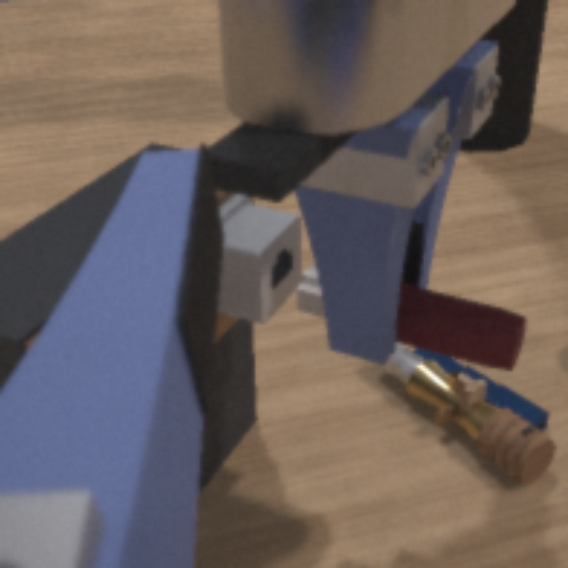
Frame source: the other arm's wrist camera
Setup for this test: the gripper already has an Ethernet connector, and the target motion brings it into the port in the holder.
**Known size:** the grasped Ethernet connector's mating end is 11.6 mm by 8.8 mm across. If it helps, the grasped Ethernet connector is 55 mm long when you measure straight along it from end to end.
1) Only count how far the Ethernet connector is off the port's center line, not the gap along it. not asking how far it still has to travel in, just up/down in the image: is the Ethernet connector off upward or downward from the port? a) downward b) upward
a
